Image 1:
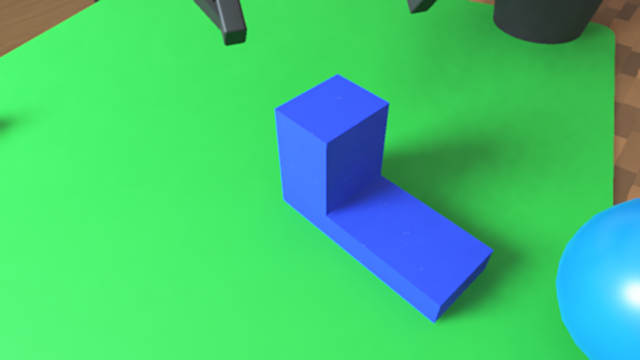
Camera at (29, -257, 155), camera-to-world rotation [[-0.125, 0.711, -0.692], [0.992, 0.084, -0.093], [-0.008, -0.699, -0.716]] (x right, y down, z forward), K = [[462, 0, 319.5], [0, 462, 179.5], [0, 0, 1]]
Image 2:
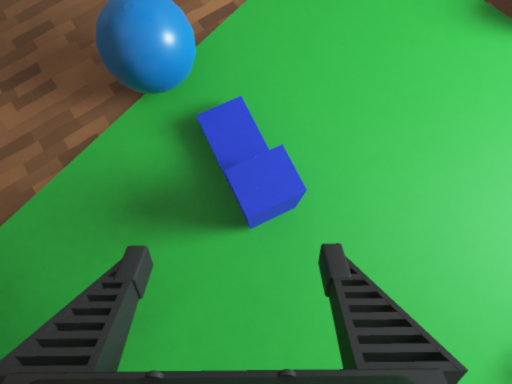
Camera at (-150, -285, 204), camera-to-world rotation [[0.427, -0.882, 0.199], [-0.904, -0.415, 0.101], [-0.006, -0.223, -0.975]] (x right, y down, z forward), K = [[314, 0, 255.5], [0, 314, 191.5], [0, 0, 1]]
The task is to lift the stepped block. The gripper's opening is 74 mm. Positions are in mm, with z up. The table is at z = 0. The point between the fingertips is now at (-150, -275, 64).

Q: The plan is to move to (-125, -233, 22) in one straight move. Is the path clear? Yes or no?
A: No

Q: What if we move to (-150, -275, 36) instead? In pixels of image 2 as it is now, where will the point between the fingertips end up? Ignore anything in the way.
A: (238, 256)

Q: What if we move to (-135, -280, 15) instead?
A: (260, 237)

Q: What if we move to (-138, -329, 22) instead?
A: (337, 278)

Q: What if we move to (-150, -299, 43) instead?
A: (281, 276)
